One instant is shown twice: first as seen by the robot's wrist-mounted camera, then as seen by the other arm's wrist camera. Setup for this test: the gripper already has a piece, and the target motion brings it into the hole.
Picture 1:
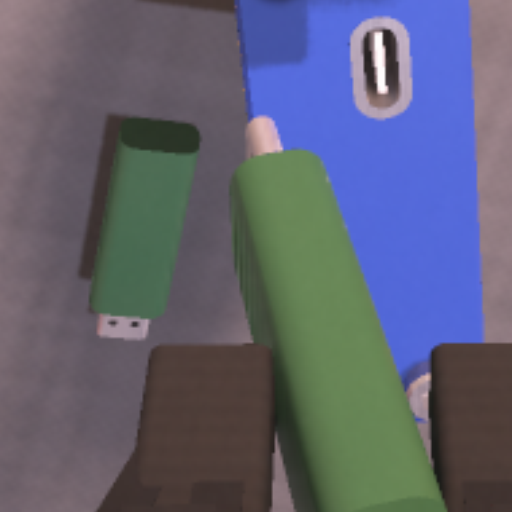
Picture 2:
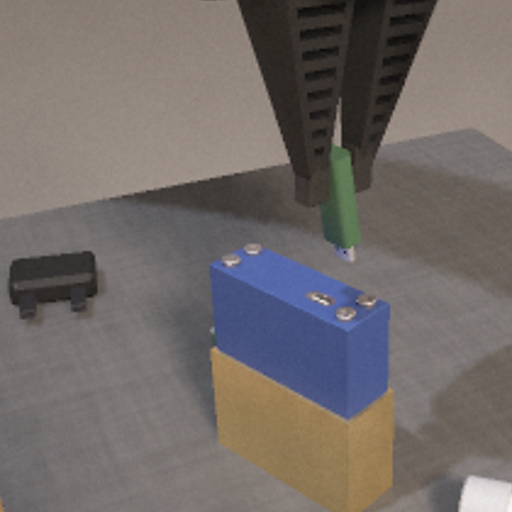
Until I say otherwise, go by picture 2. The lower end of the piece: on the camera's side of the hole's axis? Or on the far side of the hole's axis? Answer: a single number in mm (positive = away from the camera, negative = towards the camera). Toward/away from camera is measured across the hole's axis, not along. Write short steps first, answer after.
Picture 2: tip at x=345, y=256, hole at x=320, y=298
Picture 1: tip at x=260, y=155, hole at x=381, y=68
Let g be the gap along the axis, d the offset away from picture 2's camera, and s the offset to the right in picture 2
s ≈ 8.2 mm
In picture 2 it looks 13.5 mm out along the axis: 0.85 g + 0.53 d - 0.01 s = 13.5
In picture 1 it looks -11.3 mm across the axis (right is positive): -0.8 d - 0.6 s = -11.3
Solving: g = 11.0 mm, d = 8.0 mm
Final answer: 8.0
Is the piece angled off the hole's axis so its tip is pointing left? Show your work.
Tip at x=345, y=256
30 mm back along its center line: x=334, y=179
If it were straight, that would be at x=344, y=174
The difference has a component of 10.4 px left
At about 3.2 px/mm, that's 10.4 / 3.2 = 3.2 mm
Its back end leans asin(3.2 / 30) = 6° that way, so its tip points right
Final answer: no
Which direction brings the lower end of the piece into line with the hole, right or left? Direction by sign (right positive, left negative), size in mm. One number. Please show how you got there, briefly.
Tip at x=345, y=256, hole at x=320, y=298
Gap along the axis ≈ 11.1 mm
Pushed straight in, it lands at x=345, y=285
Its miss has a component of 24.7 px right
Scale that way ≈ 3.02 px/mm
Offset = 24.7 / 3.02 = 8.2 mm
Final answer: -8.2
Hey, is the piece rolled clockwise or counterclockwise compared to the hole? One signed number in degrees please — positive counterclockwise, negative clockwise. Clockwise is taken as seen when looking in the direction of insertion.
-3
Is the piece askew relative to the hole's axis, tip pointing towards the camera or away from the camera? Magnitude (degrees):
away, 6°
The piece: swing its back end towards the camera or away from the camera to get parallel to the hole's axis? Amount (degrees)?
away, 6°
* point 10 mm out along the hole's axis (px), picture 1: x=394, y=138
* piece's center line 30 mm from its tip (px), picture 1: x=346, y=443
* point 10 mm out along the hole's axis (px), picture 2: x=320, y=272
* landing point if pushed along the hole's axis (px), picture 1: x=256, y=75
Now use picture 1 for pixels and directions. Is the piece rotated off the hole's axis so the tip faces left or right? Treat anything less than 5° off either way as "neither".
left
